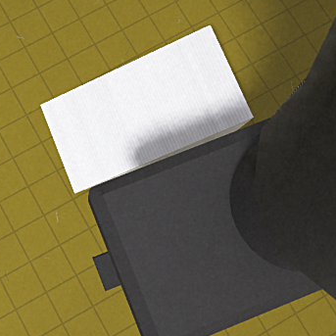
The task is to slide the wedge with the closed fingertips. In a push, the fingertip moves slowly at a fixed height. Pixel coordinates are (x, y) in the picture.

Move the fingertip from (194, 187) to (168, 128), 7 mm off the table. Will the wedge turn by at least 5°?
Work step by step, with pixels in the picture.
In the picture, it goes mostly up.
The center of mass is at (161, 105).
The push's line passes through the center of mass.
Pushing up, through the center of mass, slides it with almost no turn.
Answer: No
